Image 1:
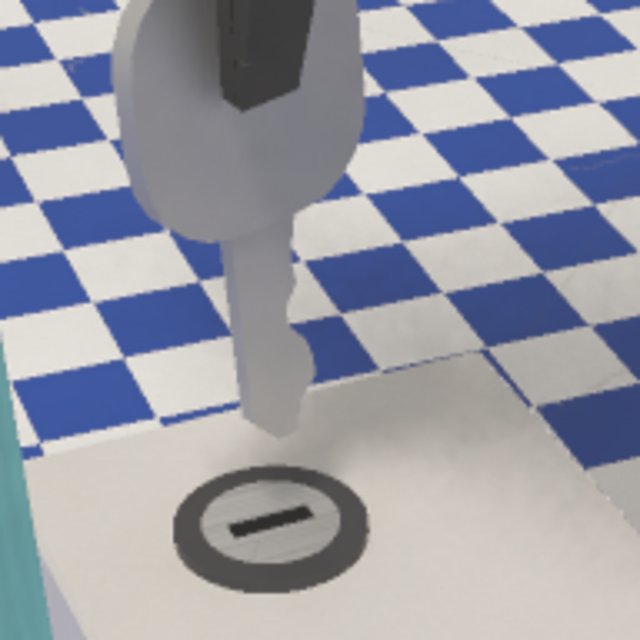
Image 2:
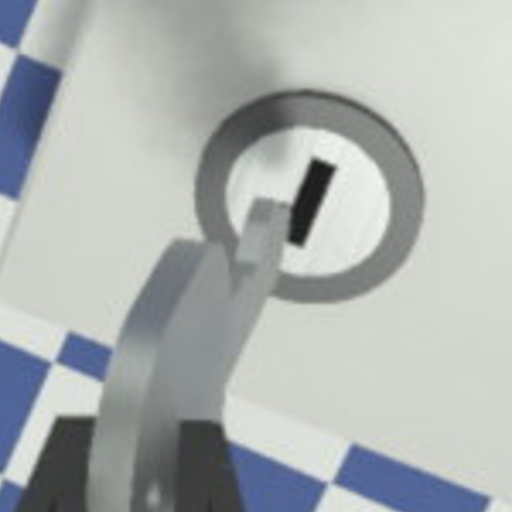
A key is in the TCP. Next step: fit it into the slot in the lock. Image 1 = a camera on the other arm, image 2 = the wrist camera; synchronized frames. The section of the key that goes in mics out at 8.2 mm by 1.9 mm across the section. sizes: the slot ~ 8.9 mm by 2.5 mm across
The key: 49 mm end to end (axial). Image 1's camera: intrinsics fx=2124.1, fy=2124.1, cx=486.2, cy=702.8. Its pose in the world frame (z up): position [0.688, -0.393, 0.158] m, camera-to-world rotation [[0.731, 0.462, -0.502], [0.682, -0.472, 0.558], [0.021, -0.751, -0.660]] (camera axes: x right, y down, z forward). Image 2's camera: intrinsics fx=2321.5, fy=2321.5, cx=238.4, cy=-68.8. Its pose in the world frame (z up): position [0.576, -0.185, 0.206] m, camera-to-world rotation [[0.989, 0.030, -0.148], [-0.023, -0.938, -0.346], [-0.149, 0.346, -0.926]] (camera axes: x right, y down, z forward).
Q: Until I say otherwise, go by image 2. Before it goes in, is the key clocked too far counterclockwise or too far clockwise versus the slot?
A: counterclockwise

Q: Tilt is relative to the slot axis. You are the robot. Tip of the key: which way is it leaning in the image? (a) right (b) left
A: a

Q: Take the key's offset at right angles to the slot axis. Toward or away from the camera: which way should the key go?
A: Away from the camera

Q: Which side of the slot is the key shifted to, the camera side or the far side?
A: The camera side, 3 mm.
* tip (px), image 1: (282, 431)
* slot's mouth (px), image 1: (271, 521)
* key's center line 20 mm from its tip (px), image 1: (262, 249)
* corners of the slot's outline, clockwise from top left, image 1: (226, 525), (306, 504), (315, 517), (234, 539)
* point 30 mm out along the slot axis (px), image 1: (256, 263)
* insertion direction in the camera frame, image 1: [-0.02, 0.75, 0.66]
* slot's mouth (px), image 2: (307, 202)
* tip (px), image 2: (278, 214)
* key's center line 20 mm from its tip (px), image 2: (218, 332)
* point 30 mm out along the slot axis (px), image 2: (258, 384)
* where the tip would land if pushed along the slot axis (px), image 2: (292, 167)
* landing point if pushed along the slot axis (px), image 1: (286, 502)

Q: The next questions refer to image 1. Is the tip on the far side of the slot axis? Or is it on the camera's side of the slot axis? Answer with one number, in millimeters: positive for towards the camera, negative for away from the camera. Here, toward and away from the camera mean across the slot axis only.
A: -3

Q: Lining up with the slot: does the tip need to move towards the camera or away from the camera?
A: towards
